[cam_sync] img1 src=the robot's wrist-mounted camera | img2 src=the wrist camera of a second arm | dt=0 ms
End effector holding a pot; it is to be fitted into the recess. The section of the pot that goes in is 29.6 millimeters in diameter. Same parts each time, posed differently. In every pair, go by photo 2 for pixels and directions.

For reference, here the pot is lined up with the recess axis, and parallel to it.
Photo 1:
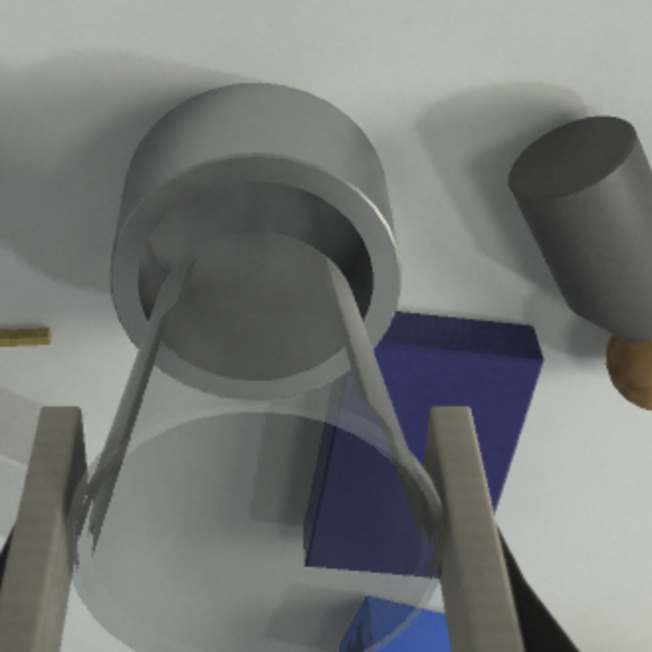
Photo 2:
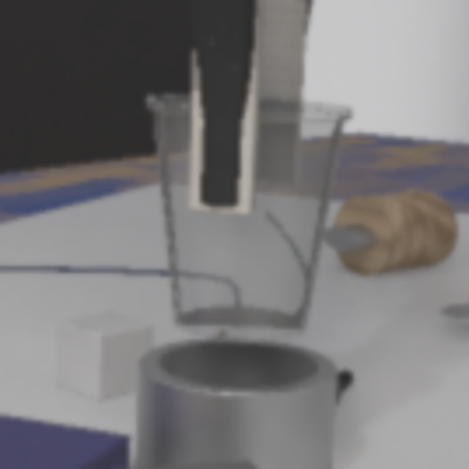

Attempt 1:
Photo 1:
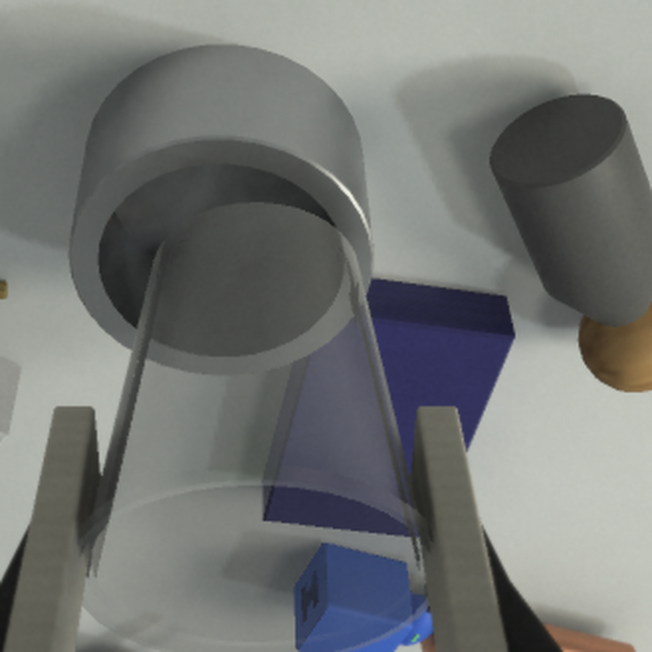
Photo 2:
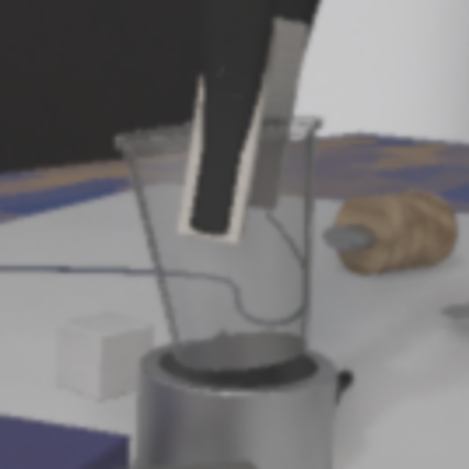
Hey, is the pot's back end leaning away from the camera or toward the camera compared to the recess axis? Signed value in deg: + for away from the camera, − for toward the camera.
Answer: 1
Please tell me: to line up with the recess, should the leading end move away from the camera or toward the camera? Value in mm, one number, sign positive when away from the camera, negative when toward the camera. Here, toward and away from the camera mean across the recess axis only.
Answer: 5.2
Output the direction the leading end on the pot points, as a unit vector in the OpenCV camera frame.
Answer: [0.09, 0.98, 0.18]

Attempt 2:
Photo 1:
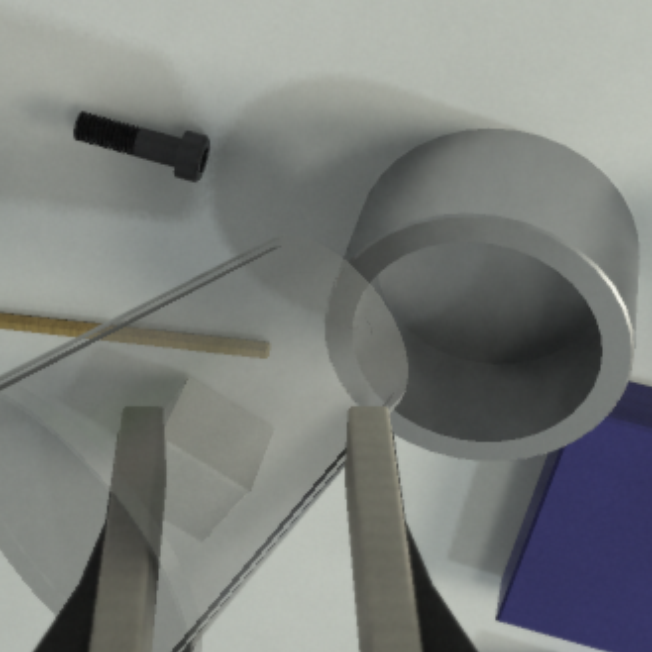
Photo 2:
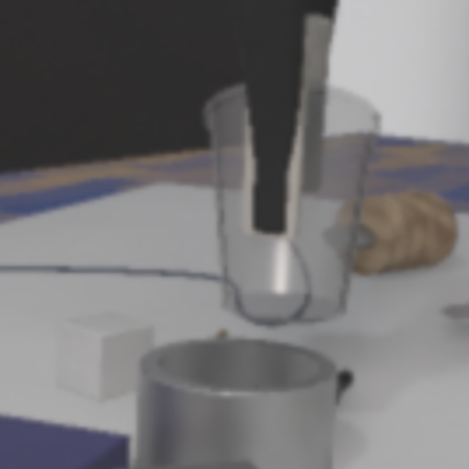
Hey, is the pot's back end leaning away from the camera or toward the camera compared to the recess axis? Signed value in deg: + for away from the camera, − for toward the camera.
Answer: 28
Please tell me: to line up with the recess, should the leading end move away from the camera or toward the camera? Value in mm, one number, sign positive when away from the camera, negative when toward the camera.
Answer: -18.9
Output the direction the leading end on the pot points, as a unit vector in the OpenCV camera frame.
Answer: [-0.04, 0.95, -0.29]

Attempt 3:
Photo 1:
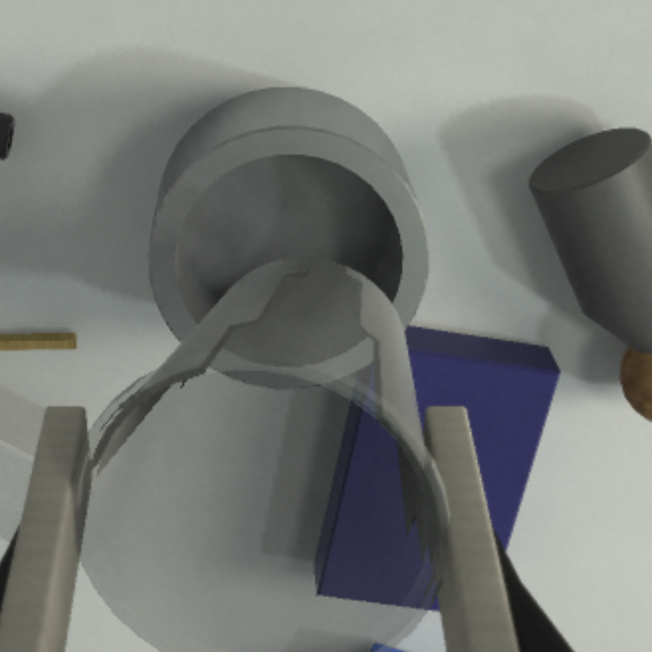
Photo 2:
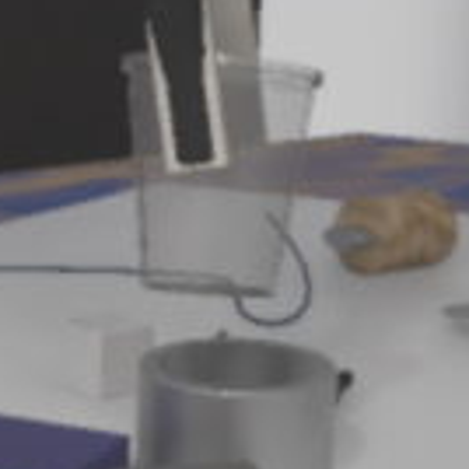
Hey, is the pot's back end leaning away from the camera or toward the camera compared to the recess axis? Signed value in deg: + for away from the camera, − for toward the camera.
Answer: 9
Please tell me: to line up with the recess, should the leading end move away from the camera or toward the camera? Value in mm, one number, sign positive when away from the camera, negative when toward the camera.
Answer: 0.9
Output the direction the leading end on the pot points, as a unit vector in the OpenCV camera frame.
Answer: [-0.07, 1.00, 0.03]
